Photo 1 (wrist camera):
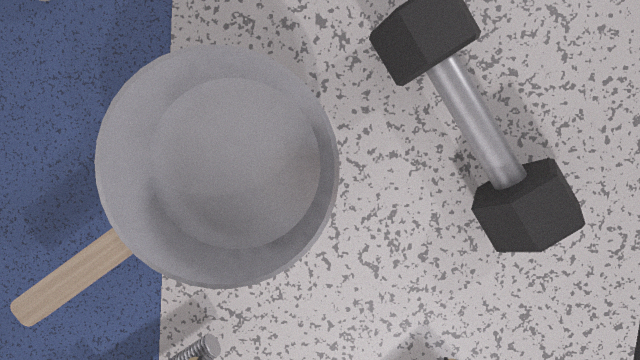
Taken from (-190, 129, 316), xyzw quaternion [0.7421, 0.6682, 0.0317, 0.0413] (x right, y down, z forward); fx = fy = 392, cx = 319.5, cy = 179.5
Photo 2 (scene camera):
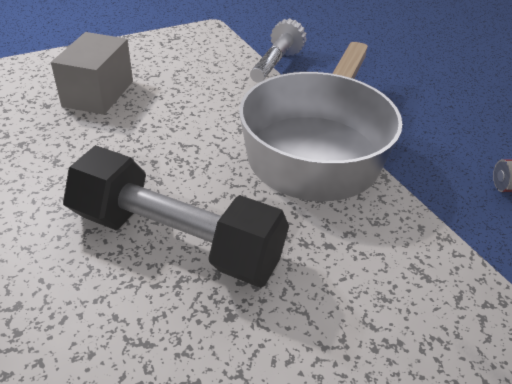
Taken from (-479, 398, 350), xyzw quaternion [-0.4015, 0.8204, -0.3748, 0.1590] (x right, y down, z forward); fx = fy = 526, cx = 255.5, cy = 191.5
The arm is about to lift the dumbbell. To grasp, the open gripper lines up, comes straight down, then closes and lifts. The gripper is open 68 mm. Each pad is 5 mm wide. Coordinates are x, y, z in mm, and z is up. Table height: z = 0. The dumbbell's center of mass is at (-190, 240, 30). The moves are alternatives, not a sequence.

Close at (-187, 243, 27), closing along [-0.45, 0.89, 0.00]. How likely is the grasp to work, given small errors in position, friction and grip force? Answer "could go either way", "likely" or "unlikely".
could go either way

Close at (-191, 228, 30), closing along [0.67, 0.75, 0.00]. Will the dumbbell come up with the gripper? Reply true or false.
false

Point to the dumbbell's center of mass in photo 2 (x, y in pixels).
(174, 213)
